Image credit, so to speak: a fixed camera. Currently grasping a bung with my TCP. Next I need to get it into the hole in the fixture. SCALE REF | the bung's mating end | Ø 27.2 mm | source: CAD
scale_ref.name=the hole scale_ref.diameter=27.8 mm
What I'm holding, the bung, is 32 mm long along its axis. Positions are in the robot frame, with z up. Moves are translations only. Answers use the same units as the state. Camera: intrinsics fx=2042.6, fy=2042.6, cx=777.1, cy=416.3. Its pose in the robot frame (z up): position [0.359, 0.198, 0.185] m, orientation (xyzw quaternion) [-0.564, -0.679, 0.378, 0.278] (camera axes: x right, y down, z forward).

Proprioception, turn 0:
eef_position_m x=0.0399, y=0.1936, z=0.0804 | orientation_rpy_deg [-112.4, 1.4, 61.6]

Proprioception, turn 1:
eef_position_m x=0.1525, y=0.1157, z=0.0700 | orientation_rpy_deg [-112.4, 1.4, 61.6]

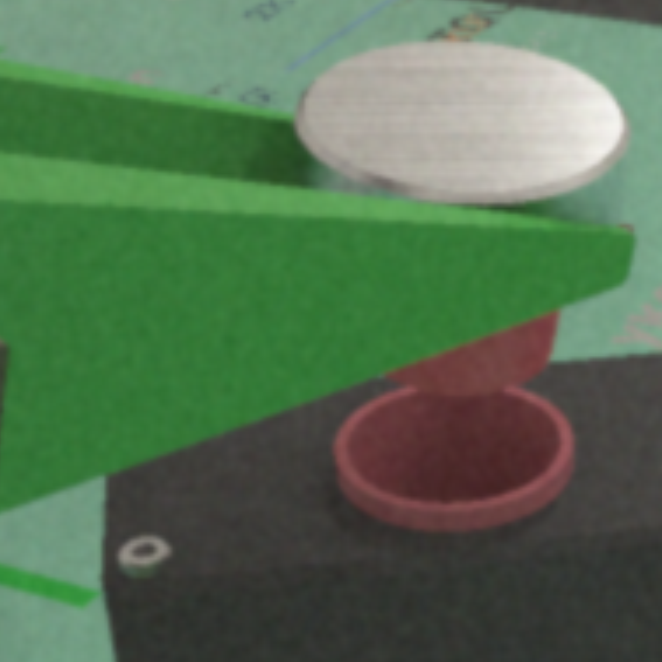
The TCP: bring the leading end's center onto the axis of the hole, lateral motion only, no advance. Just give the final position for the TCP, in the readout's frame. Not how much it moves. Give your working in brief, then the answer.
Now at x=0.1525, y=0.1157, z=0.0700
Move by x=-0.0046, y=-0.0028, z=0.0000
x: 0.1525 - 0.0046 = 0.1479
y: 0.1157 - 0.0028 = 0.1129
z: 0.0700 + 0.0000 = 0.0700
Final answer: x=0.1479, y=0.1129, z=0.0700

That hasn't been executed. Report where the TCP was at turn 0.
x=0.0399, y=0.1936, z=0.0804
